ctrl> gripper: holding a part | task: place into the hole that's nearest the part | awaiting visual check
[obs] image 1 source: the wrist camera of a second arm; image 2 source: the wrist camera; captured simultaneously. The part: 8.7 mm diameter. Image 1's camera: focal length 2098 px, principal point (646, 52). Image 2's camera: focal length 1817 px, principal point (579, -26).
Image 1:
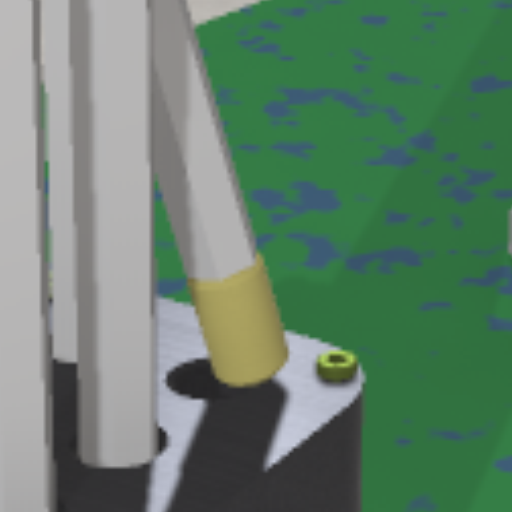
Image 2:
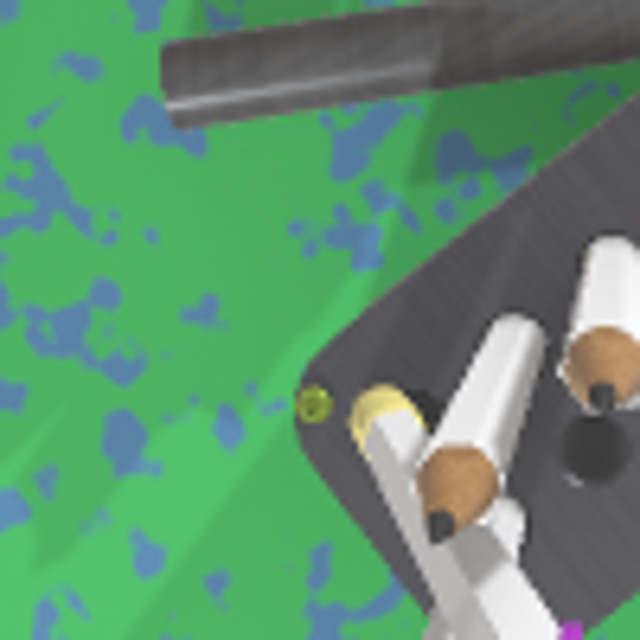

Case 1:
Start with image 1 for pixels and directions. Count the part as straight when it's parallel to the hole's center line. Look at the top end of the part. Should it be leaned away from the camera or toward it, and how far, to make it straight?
Away from the camera, 3 degrees
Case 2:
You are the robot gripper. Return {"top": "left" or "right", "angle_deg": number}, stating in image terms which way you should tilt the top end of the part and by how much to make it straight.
{"top": "right", "angle_deg": 14}
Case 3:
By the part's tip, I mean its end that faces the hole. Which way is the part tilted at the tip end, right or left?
Right
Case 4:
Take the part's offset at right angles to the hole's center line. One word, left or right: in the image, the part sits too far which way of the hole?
right
